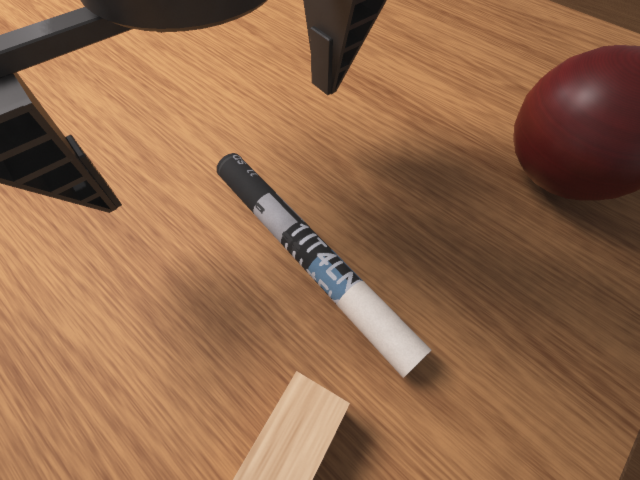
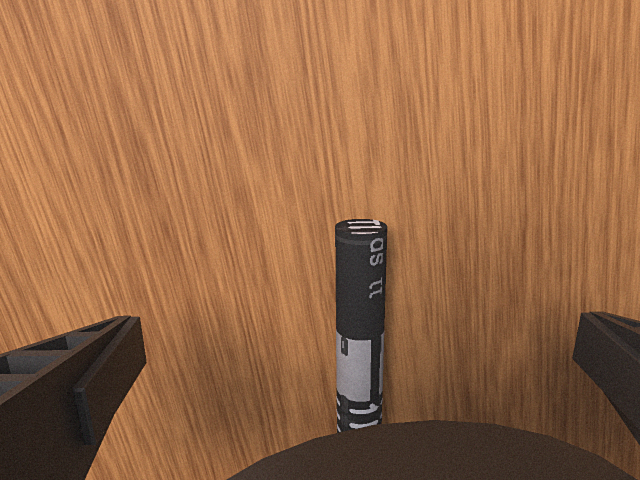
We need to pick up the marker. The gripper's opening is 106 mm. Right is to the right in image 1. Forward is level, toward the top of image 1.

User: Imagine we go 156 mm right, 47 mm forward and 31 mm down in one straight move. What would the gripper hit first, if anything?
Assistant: Nothing
